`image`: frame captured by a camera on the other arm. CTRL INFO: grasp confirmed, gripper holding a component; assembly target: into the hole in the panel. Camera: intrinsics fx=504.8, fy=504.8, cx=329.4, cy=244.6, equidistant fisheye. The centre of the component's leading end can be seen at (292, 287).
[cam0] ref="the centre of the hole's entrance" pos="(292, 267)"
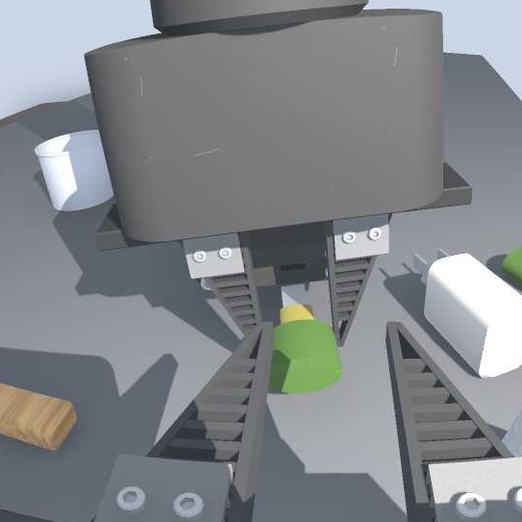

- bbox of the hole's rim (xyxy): [280, 263, 305, 271]
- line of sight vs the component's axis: 33°
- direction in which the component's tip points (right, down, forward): [-0.13, -0.47, 0.87]
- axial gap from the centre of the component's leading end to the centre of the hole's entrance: 2 mm
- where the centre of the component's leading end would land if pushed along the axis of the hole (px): (292, 285)
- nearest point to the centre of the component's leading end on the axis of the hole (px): (293, 269)

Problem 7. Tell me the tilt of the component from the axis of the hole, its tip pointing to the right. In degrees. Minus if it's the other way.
+1

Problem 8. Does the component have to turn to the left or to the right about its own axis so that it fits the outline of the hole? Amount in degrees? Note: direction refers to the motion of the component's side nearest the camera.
right, 4°

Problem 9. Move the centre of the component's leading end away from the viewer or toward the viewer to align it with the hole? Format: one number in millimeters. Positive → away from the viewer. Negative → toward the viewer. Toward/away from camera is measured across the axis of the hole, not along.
-8

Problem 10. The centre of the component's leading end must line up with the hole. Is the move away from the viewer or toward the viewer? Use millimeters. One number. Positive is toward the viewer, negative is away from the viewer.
+8
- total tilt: 2°
